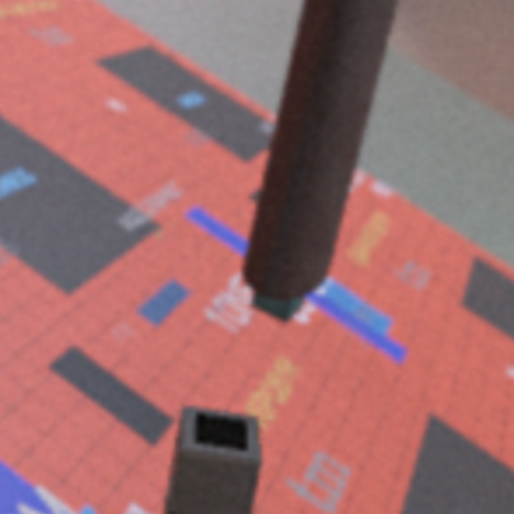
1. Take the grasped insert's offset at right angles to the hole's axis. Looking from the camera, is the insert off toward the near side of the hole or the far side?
Far side

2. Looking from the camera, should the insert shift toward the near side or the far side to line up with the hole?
Near side

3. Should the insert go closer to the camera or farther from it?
Closer

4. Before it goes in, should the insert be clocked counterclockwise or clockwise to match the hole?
counterclockwise

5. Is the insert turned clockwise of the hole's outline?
Yes.

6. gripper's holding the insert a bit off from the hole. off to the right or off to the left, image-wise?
to the right

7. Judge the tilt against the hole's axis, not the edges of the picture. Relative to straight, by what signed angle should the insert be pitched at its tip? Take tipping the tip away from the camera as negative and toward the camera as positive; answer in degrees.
+6°

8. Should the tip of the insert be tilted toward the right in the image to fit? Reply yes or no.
yes

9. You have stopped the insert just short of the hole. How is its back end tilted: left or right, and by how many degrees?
Right, 2°

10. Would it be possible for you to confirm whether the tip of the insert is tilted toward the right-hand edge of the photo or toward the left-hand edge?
It is tilted toward the left-hand edge.
